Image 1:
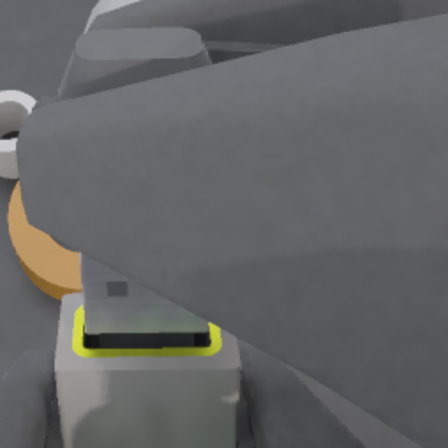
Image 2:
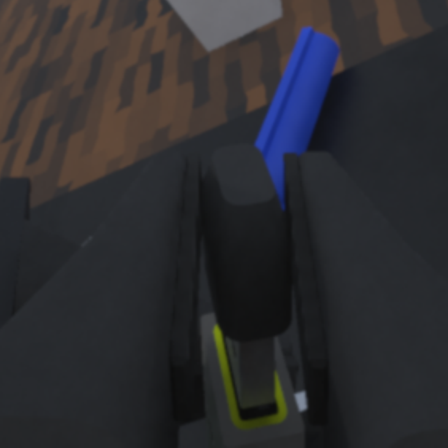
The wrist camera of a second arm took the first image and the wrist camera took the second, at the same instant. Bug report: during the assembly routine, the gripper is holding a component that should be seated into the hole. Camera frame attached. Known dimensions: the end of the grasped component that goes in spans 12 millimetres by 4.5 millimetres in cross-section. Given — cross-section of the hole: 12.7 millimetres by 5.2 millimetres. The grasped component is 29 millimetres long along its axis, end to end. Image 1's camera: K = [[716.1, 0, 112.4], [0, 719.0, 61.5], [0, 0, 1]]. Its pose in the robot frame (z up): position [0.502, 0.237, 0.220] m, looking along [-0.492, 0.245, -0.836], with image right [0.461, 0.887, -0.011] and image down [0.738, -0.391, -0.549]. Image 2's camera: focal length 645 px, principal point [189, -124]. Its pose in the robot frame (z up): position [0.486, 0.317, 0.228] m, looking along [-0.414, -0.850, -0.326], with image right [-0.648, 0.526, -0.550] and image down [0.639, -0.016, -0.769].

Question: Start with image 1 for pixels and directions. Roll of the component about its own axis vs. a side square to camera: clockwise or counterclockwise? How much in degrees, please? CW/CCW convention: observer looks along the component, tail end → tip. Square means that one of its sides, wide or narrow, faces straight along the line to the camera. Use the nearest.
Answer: 0°
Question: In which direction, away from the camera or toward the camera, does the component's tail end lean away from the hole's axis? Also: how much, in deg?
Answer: 0°
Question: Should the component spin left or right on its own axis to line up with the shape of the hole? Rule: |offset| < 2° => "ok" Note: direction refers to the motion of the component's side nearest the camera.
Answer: ok
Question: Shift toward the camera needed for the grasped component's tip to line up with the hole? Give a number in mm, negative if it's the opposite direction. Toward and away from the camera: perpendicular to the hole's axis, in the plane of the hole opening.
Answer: -0.1
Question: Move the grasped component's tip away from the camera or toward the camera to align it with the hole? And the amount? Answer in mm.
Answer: Away, 0.1 mm
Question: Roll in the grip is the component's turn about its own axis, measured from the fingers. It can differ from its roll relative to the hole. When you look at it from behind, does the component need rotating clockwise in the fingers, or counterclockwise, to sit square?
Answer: clockwise
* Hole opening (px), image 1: [146, 328]
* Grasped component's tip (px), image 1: [146, 317]
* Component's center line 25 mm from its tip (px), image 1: [140, 92]
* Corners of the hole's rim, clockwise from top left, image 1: [84, 310], [207, 308], [212, 348], [81, 349]
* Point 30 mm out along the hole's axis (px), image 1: [138, 55]
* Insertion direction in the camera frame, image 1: [0.04, 0.90, 0.42]
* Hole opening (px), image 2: [248, 368]
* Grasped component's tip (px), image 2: [247, 359]
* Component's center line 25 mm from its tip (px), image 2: [243, 203]
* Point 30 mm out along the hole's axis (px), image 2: [242, 179]
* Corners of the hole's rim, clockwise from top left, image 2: [219, 328], [255, 321], [280, 414], [240, 422]
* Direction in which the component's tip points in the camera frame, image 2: [0.04, 0.96, 0.26]
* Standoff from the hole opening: 1.6 mm
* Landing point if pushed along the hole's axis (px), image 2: [247, 369]
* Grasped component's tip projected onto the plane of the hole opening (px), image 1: [146, 329]
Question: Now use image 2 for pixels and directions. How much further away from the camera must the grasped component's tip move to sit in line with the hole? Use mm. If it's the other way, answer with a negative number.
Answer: 0.1
